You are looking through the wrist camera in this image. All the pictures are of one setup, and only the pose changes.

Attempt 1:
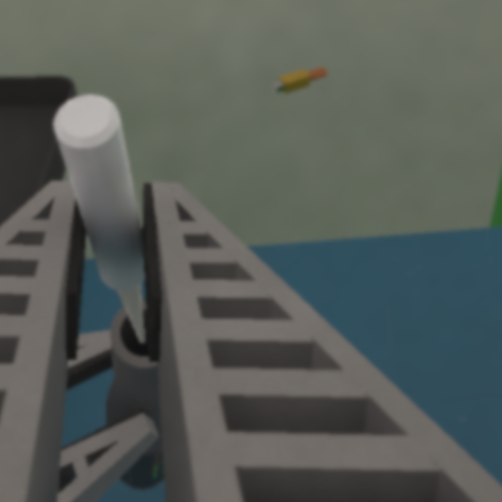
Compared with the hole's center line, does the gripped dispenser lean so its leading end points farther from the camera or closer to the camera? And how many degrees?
1 degree closer
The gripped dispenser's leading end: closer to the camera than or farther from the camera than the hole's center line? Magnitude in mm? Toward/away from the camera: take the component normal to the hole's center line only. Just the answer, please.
5.8 mm closer
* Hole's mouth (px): (143, 332)
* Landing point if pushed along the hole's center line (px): (142, 359)

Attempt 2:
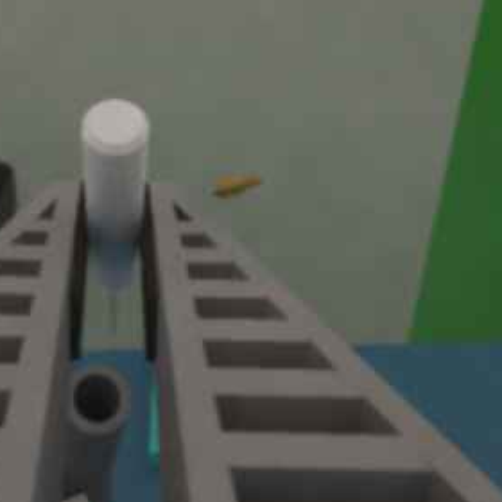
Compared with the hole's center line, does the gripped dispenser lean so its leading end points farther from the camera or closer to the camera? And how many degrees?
10 degrees farther
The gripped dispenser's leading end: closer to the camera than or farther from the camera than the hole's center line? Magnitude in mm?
5.3 mm farther
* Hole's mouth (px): (96, 397)
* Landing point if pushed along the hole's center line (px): (104, 375)

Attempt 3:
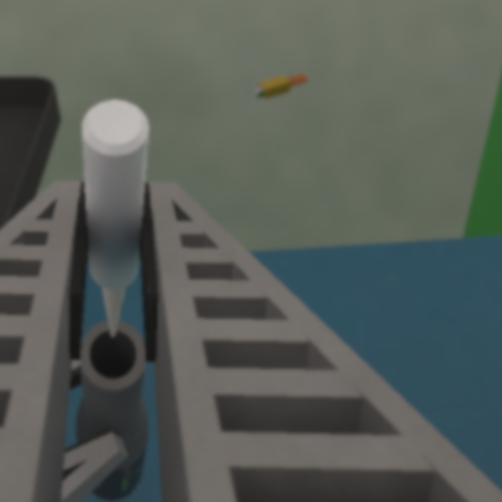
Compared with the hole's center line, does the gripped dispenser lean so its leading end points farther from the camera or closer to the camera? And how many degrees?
0 degrees
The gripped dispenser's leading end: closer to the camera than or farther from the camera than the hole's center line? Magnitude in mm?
0.0 mm
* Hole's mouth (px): (112, 354)
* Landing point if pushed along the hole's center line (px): (112, 354)

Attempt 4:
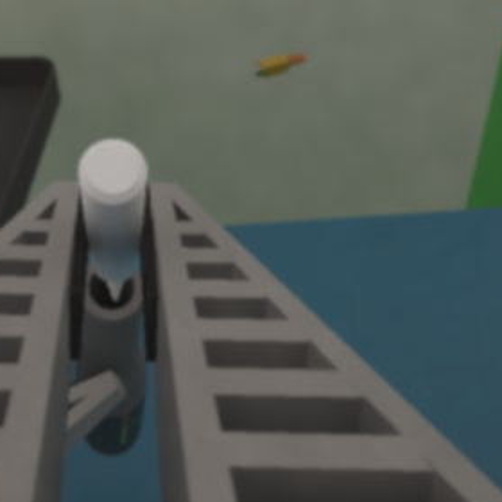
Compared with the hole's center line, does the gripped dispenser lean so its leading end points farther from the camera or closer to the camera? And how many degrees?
10 degrees farther
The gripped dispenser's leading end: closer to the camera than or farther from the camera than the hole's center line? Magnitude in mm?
4.7 mm closer
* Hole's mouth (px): (111, 286)
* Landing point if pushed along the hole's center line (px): (115, 307)

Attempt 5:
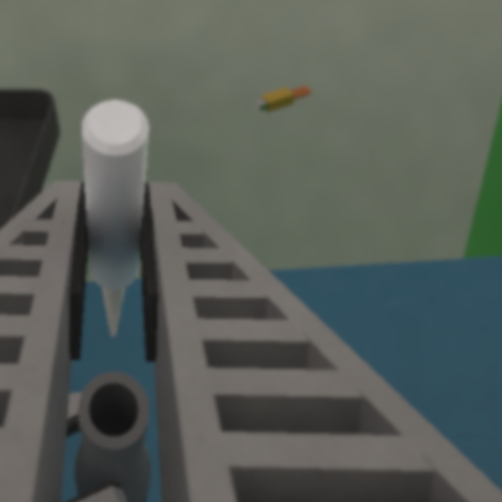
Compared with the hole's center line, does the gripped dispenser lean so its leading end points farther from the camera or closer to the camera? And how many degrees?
0 degrees
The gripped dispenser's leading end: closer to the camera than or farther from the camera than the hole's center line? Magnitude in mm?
11.7 mm farther
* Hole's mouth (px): (113, 409)
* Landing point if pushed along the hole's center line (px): (112, 352)
